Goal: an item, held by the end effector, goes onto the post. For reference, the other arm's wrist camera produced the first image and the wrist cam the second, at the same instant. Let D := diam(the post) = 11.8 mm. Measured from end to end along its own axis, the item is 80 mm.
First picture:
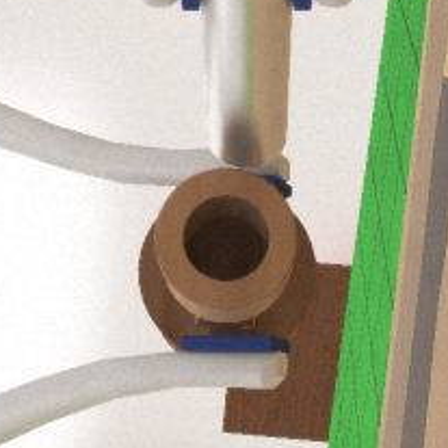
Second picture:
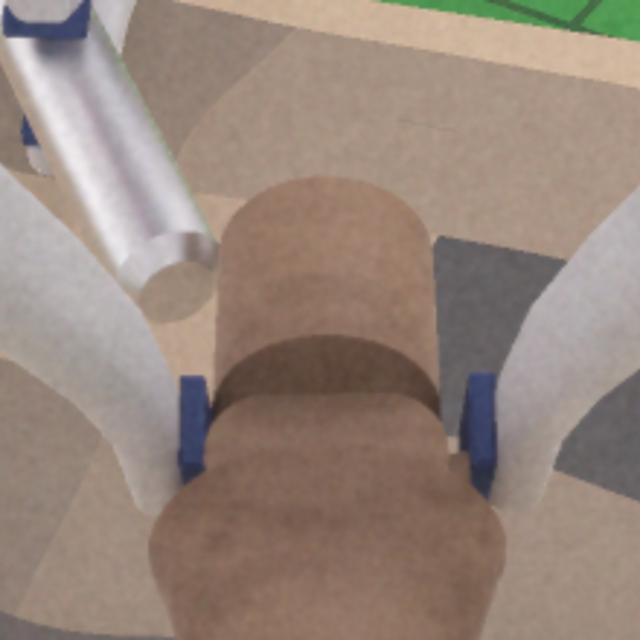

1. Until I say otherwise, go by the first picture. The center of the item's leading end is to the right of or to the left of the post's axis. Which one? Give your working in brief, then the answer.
Leading end at (225, 237), post at (246, 142)
Gap along the axis ≈ 3.9 mm
Pushed straight on, it lands at (225, 223)
Its miss has a component of 22.1 px to the left
Scale that way ≈ 6.92 px/mm
Offset = 22.1 / 6.92 = 3.2 mm
Answer: left
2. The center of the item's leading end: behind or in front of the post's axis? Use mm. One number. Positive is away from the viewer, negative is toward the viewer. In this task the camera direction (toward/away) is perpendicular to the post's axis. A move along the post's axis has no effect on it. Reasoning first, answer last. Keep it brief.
The first picture: leading end at (225, 237), post at (246, 142)
The second picture: leading end at (325, 258), post at (176, 292)
Let g be the gap along the axis, d the offset away from the first picture's camera, and s the offset to the right in the first picture
s ≈ -3.2 mm
In the first picture it looks 13.7 mm out along the axis: 0.58 g - 0.82 d - 0.01 s = 13.7
In the second picture it looks 14.3 mm across the axis (right is positive): -0.96 d - 0.28 s = 14.3
Solving: g = 3.8 mm, d = -14.0 mm
Answer: -14.0
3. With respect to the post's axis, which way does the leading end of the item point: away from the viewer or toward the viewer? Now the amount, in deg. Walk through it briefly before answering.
Leading end at (225, 237)
50 mm back along its center line: (227, 280)
If it were straight, that would be at (229, 385)
The difference has a component of 95.1 px away from the viewer
At about 5.05 px/mm, that's 95.1 / 5.05 = 18.8 mm
Its back end leans asin(18.8 / 50) = 22° that way, so its leading end points toward the viewer
Answer: toward, 22 degrees
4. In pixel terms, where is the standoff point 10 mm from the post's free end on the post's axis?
(246, 179)
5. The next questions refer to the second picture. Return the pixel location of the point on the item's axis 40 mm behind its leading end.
(328, 595)
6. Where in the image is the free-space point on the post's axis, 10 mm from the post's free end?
(212, 364)
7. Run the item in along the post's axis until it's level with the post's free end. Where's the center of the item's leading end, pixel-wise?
(310, 231)
